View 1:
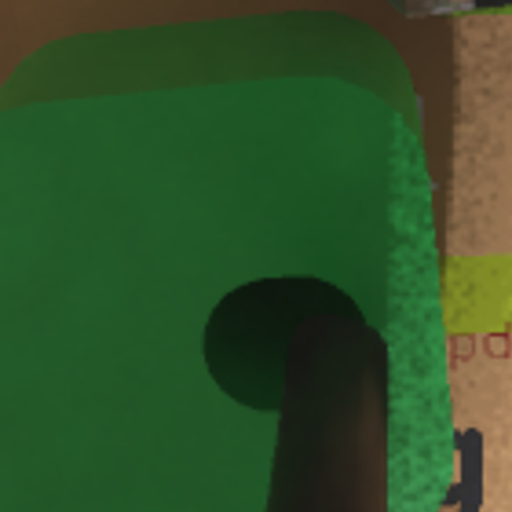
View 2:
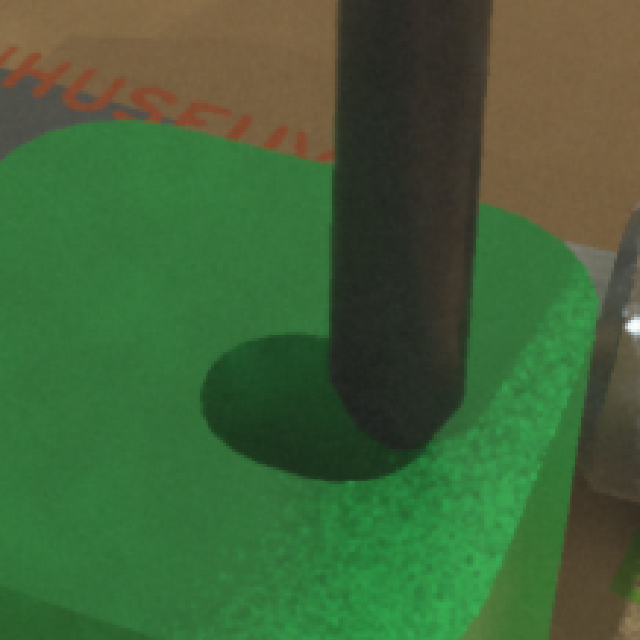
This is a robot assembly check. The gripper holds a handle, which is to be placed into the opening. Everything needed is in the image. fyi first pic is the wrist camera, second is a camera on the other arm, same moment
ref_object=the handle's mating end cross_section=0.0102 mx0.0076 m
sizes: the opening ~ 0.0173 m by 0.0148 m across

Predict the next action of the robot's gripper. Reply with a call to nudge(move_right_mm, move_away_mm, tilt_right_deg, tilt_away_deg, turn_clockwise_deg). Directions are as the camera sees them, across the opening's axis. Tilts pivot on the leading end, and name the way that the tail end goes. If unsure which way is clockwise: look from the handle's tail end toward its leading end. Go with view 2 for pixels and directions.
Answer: nudge(-5.5, 1.4, 2, 0, -22)
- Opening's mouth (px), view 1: [286, 344]
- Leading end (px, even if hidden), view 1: [340, 339]
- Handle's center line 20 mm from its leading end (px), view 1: [334, 413]
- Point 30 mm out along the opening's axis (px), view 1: [277, 459]
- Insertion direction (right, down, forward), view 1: [0.04, -0.28, 0.96]
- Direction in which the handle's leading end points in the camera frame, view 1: [0.06, -0.29, 0.96]
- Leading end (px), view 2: [393, 423]
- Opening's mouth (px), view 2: [317, 404]
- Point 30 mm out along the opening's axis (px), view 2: [338, 63]
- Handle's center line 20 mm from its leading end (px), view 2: [404, 201]
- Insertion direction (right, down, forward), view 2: [0.03, 0.82, 0.57]
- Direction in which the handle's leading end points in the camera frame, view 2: [0.06, 0.83, 0.56]
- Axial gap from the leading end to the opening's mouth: 0 mm
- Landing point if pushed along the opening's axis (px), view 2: [393, 425]
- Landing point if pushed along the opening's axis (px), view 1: [340, 338]
